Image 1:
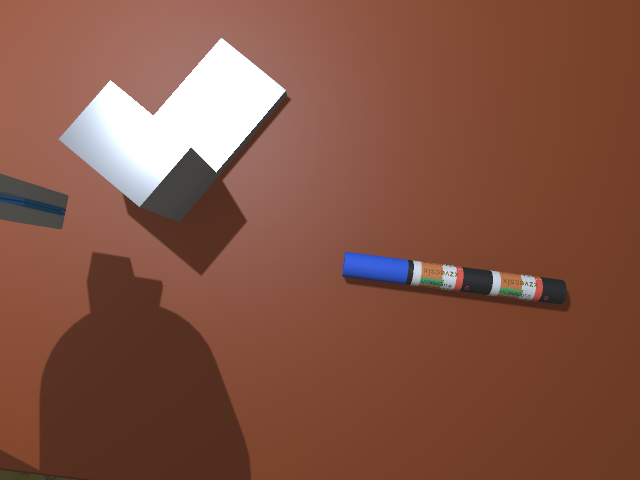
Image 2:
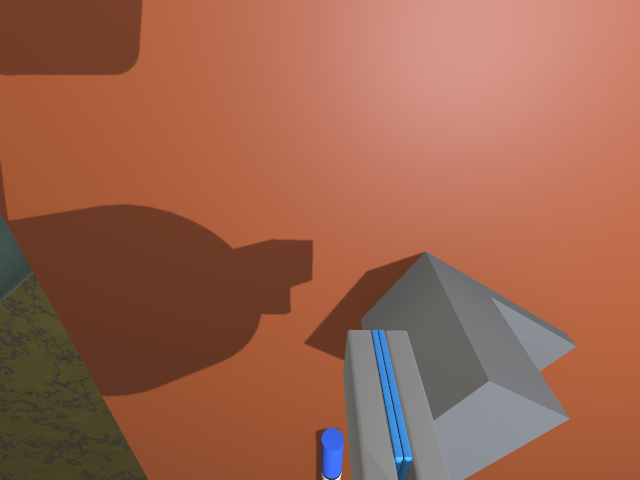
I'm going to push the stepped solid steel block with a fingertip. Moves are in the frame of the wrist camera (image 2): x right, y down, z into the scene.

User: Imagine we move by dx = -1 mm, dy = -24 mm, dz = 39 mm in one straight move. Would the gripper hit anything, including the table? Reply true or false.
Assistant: false

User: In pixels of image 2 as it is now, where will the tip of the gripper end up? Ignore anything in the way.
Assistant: (358, 269)
